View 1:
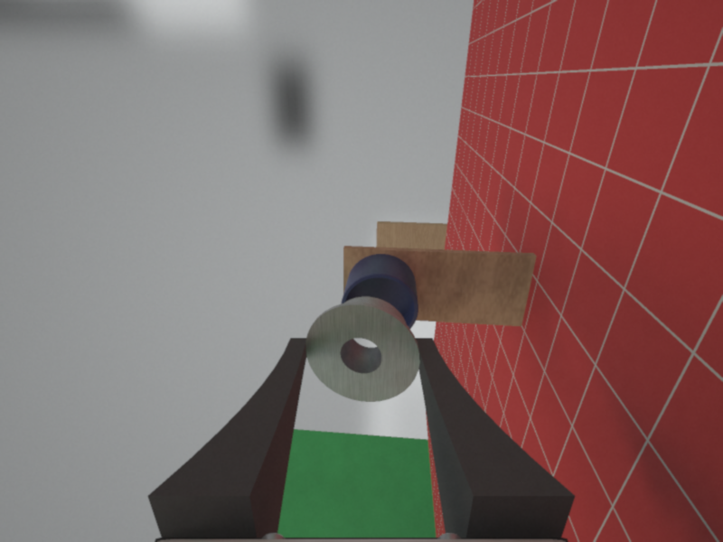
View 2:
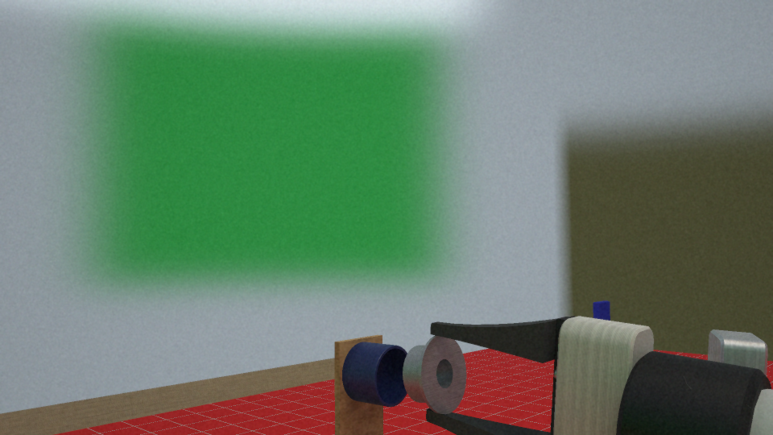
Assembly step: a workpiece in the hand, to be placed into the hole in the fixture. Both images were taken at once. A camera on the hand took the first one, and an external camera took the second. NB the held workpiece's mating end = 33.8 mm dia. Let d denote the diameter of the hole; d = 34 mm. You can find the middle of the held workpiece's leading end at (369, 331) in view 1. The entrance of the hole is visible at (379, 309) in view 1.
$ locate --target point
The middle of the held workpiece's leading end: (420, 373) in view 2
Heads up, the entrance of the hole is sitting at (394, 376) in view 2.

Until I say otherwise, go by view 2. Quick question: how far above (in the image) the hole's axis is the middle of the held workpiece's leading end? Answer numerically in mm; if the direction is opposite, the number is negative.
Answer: 3.6
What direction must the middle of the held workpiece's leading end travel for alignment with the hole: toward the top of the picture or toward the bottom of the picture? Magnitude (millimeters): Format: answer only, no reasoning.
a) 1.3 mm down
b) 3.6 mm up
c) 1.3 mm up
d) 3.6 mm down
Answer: d
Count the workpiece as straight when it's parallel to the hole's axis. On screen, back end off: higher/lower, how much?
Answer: Higher, 6°
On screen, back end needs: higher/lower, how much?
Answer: Lower, 6°
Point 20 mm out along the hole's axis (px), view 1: (377, 331)
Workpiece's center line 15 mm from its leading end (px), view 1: (362, 351)
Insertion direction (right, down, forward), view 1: [0.09, -0.39, 0.91]
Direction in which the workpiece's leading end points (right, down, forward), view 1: [0.19, -0.39, 0.90]
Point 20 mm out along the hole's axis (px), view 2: (419, 379)
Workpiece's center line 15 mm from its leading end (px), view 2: (440, 373)
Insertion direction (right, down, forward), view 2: [-0.77, 0.04, 0.64]
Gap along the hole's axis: 20.2 mm
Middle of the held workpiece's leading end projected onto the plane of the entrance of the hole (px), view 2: (394, 370)
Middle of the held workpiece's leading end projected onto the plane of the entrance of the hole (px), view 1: (371, 308)
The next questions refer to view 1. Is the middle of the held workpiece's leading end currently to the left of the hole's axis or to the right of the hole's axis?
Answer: Left
